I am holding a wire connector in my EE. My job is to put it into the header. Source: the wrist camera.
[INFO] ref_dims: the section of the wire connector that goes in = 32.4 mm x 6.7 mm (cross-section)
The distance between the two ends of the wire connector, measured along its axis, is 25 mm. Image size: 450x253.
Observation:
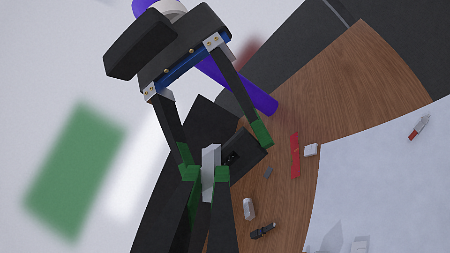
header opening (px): (220, 168)
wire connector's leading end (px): (216, 165)
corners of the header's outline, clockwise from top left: (202, 178), (233, 150), (240, 156), (209, 184)
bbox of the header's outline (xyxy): [202, 150, 240, 184]
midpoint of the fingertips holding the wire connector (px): (208, 177)
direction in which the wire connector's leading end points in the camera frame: [0.16, -0.06, 0.98]
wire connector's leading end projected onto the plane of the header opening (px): (216, 164)
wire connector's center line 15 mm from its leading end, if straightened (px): (214, 174)

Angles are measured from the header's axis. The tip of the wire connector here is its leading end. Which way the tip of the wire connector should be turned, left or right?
It should be turned to the left.

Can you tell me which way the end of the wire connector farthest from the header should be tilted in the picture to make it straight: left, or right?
Right

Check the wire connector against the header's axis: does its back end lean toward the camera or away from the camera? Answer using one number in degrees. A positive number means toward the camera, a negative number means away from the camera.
4.6

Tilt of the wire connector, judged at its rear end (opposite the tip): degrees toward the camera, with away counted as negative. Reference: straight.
4.6°

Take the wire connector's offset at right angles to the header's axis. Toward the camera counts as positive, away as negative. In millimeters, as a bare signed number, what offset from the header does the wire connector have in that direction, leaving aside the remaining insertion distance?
2

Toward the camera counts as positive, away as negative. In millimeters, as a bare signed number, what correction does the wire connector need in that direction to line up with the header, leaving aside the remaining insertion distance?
-2

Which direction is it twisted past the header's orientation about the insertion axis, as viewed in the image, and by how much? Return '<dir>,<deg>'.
counterclockwise,43.9

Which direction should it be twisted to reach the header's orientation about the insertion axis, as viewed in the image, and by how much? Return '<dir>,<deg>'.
clockwise,43.9
